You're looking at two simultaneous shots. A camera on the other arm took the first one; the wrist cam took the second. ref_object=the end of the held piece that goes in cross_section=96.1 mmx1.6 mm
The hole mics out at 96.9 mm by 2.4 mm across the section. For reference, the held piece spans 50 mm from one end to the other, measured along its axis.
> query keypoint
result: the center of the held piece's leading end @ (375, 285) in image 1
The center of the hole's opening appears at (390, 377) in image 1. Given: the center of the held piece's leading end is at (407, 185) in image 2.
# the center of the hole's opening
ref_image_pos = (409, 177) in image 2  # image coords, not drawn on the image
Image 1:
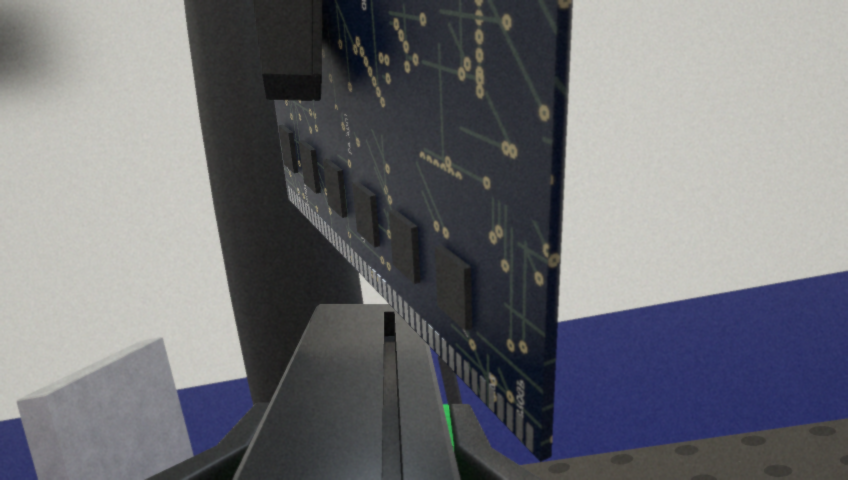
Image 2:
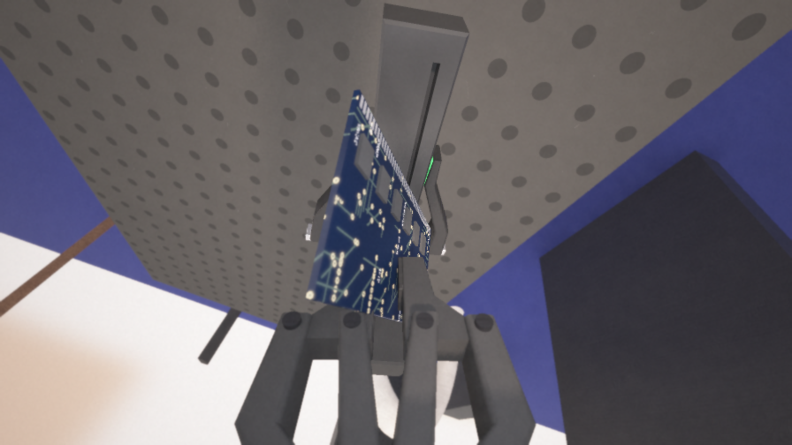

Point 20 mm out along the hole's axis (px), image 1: (391, 256)
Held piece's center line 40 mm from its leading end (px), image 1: (354, 47)
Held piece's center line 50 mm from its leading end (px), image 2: (390, 318)
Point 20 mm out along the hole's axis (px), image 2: (410, 210)
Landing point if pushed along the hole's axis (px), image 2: (406, 163)
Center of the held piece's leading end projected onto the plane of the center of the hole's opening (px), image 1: (375, 363)
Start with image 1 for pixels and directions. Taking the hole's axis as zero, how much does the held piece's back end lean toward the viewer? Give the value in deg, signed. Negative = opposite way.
18
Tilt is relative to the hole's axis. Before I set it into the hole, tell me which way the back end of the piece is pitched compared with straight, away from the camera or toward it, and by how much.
Toward the camera by 18°
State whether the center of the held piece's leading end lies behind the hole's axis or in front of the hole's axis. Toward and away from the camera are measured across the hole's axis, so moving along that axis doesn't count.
Behind
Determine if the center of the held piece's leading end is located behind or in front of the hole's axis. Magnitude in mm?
Behind, 7.8 mm
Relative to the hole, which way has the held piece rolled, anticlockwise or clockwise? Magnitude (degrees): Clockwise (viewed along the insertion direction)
Anticlockwise, 24 deg
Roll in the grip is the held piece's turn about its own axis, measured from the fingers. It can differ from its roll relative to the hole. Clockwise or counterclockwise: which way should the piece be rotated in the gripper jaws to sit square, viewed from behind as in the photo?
Clockwise
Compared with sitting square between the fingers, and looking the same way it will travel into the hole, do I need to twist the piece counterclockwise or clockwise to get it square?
clockwise
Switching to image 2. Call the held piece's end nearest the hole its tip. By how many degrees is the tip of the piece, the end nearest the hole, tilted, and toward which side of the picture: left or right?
8° to the right
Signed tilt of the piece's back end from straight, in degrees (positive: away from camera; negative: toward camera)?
+17°
